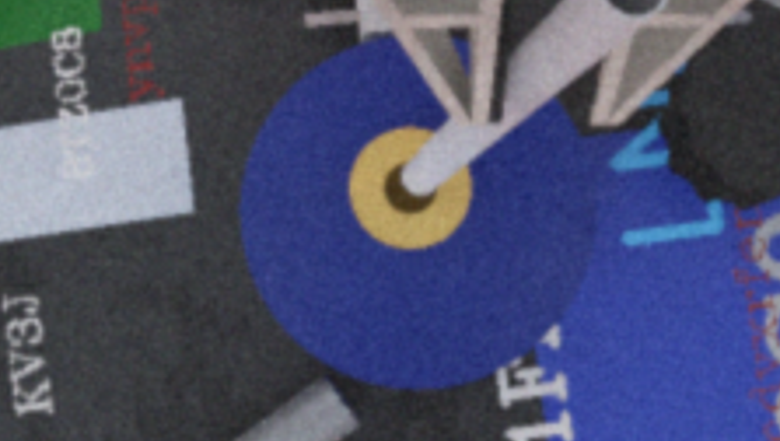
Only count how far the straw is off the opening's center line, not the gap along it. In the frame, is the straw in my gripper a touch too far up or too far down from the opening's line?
up
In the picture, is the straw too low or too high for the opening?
It's too high in the picture.
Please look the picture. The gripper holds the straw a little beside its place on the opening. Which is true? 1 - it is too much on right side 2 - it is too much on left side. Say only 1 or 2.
1
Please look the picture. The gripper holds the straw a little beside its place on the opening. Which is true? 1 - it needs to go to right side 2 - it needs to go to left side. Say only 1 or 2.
2
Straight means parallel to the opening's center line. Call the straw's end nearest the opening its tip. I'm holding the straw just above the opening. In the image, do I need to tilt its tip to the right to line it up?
Yes
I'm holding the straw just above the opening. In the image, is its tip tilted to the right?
No
